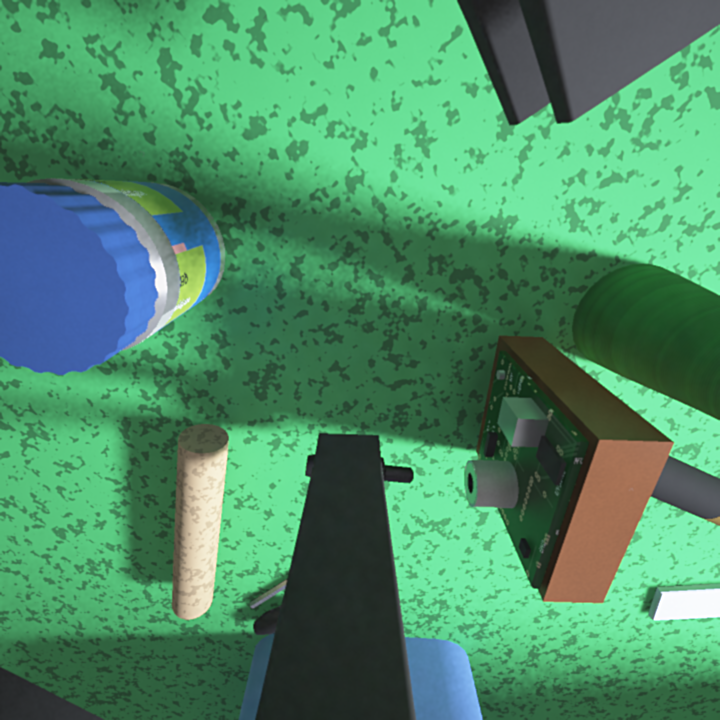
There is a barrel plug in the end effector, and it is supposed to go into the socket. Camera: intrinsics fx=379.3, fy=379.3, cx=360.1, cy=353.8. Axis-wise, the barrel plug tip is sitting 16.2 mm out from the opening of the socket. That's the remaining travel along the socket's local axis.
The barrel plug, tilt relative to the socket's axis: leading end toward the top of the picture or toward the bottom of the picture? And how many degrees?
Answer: 3.4° down
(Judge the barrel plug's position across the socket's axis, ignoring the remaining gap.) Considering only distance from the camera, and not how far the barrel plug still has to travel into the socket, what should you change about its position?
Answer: Move it closer to the camera
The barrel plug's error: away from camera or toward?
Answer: Away from the camera.
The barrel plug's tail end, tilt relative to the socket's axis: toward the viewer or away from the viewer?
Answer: toward
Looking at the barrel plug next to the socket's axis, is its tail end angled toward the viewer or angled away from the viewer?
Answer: toward
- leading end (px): (412, 475)
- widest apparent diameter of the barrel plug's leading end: 12 px
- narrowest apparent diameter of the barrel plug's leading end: 4 px
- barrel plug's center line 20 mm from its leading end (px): (355, 470)
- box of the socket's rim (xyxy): [467, 472, 473, 493]
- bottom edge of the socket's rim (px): (471, 493)
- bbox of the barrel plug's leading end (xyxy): [410, 469, 414, 481]
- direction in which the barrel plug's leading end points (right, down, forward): [0.98, 0.14, 0.16]
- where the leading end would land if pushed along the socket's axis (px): (459, 477)
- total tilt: 10.0°
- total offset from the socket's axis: 12.3 mm
